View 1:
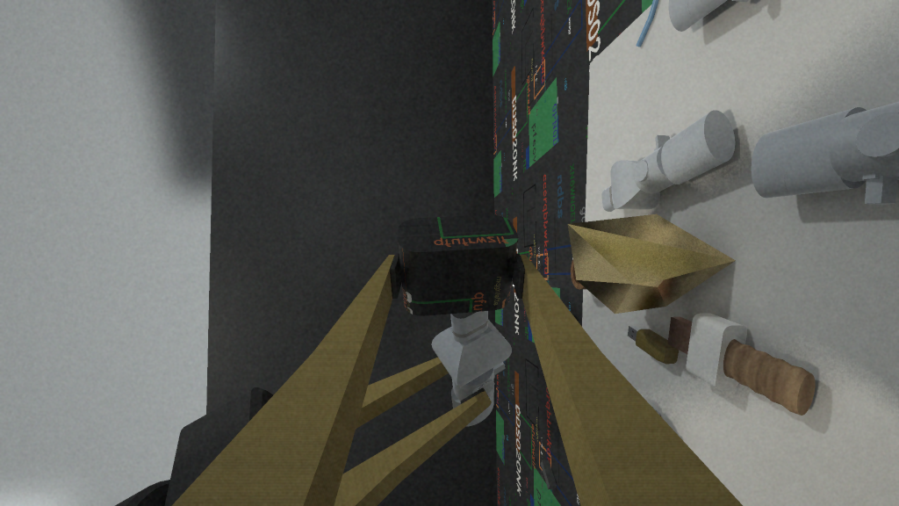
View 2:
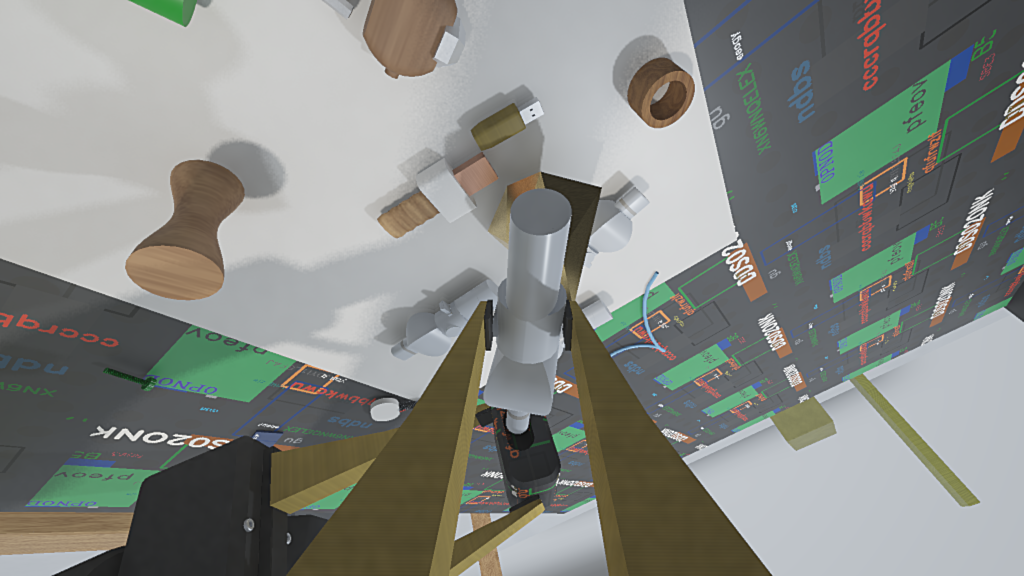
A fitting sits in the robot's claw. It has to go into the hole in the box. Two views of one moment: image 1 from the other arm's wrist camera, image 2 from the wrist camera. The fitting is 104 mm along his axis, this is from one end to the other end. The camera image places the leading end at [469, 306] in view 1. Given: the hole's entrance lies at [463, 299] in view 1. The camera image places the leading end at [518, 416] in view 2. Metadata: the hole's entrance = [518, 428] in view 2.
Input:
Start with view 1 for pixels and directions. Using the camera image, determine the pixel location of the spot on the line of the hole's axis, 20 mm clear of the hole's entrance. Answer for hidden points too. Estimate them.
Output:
[462, 330]
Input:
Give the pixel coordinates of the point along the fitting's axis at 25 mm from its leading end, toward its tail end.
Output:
[470, 338]
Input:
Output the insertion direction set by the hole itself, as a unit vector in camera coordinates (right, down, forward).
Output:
[0.02, -0.80, -0.59]
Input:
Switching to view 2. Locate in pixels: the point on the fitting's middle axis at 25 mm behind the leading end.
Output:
[522, 381]
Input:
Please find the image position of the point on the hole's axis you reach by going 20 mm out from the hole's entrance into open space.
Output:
[517, 406]
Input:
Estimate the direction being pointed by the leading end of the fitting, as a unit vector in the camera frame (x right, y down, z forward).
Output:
[-0.07, 0.76, 0.64]
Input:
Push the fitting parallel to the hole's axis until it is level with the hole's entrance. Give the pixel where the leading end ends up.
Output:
[518, 421]
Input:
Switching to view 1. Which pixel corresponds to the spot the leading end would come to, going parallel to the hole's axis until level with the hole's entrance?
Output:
[469, 297]
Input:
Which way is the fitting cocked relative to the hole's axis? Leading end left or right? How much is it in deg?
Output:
4.0 degrees left
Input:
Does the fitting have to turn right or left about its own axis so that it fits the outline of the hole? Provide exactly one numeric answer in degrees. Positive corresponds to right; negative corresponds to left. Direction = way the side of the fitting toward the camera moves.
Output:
-23.8
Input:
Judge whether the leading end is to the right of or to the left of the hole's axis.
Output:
right
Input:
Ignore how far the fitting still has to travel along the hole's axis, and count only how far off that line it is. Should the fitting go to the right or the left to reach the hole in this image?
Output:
The left
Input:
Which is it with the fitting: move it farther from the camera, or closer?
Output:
Move it closer to the camera, 2 mm.
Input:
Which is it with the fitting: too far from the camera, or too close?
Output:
Too far from the camera, 2 mm.
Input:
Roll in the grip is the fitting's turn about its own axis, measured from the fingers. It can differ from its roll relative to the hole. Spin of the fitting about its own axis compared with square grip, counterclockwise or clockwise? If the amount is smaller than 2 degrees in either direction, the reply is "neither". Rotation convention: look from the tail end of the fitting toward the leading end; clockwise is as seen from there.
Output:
clockwise
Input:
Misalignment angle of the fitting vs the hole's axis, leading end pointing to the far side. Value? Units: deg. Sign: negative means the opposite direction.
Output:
-6.2
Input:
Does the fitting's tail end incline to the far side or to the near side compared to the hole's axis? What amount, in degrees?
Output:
6.2 degrees to the far side
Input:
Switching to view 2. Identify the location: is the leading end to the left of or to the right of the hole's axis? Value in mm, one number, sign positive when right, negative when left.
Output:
0
